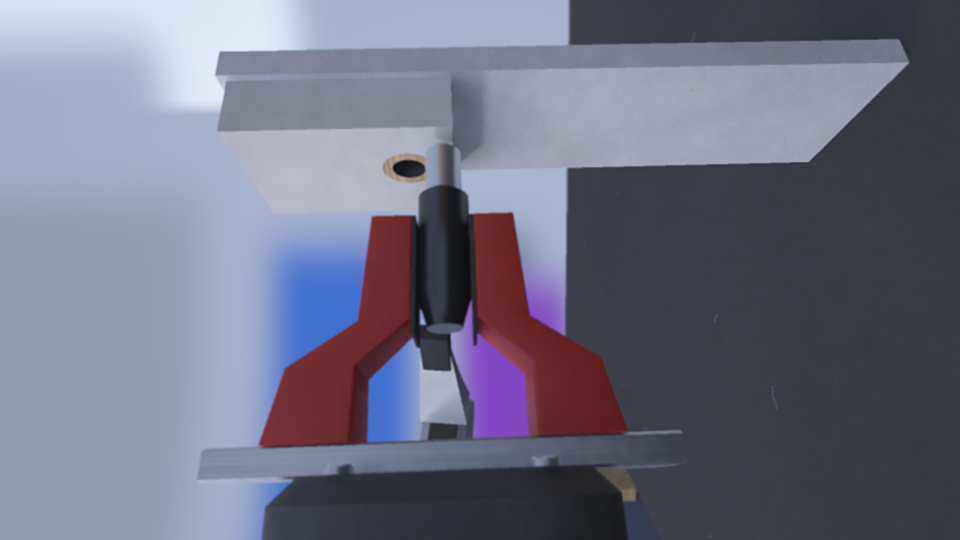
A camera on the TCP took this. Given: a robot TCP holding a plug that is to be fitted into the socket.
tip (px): (442, 149)
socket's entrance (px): (409, 168)
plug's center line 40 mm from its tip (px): (444, 301)
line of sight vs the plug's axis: 55°
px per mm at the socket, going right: 3.7
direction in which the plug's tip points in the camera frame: [-0.04, -0.92, 0.39]
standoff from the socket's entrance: 3 mm
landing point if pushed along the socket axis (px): (442, 140)
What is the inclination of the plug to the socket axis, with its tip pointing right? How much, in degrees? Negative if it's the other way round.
0
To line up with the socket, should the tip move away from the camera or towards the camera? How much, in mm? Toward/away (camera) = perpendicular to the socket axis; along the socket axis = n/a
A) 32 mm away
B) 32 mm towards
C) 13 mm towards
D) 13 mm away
D
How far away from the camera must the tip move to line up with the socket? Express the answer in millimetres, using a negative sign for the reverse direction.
13
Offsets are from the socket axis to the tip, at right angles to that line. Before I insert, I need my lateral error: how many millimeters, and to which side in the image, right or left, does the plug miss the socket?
9 mm, right
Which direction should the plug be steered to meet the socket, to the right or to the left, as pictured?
It should be steered to the left.
